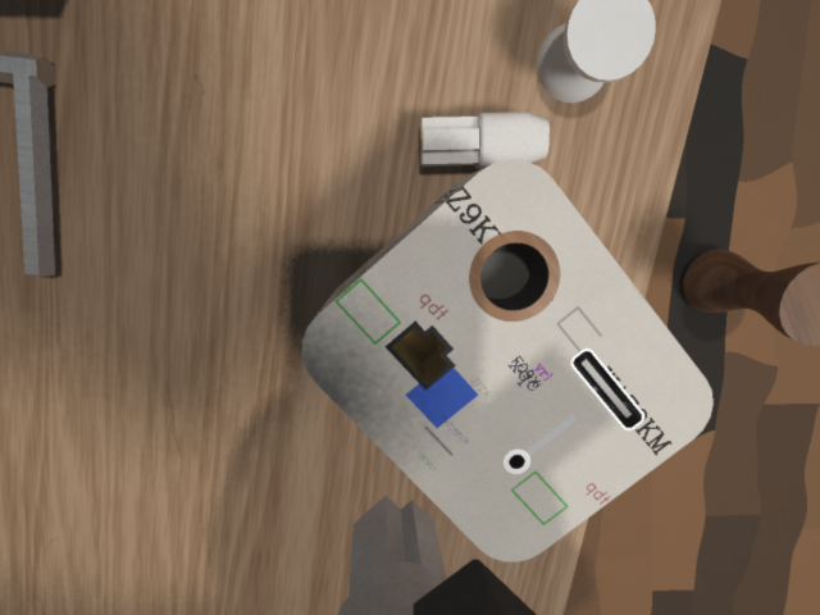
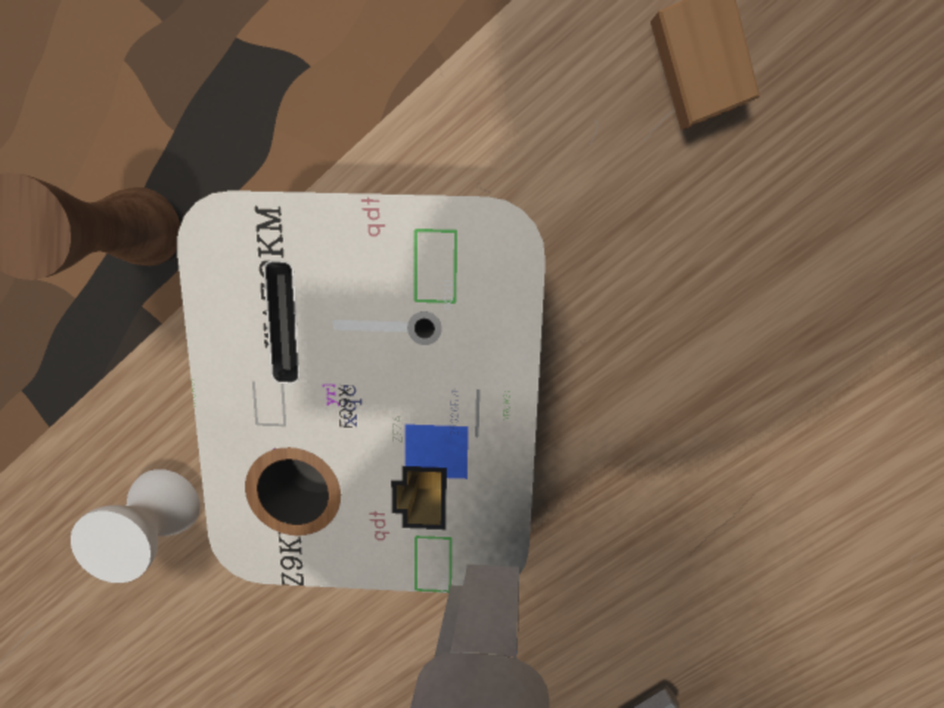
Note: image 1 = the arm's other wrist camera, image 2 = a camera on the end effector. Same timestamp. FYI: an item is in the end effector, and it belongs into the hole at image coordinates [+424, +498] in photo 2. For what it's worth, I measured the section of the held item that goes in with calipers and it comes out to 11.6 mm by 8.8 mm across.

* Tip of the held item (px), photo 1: (396, 533)
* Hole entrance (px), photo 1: (420, 356)
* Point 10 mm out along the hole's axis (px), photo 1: (423, 371)
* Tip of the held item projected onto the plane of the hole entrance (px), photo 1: (395, 417)
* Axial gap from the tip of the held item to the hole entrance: 39.2 mm
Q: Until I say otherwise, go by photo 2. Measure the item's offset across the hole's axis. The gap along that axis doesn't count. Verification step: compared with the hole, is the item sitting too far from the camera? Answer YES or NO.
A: NO
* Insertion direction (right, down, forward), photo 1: [-0.03, -0.21, 0.98]
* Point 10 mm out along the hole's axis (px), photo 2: (417, 525)
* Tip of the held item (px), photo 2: (492, 603)
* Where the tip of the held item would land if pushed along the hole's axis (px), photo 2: (493, 468)
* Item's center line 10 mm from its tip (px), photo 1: (400, 583)
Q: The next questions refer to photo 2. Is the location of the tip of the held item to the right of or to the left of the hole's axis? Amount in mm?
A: Right, 13.2 mm
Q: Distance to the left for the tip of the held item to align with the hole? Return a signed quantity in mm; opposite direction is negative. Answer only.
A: 13.2
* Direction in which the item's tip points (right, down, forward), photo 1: [-0.08, -0.16, 0.98]
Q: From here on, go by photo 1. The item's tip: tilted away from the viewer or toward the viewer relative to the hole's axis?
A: Away
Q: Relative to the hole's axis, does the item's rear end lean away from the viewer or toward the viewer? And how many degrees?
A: Toward, 2.4°
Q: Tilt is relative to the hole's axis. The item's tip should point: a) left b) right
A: b
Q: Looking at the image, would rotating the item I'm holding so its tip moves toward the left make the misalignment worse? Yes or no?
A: Yes
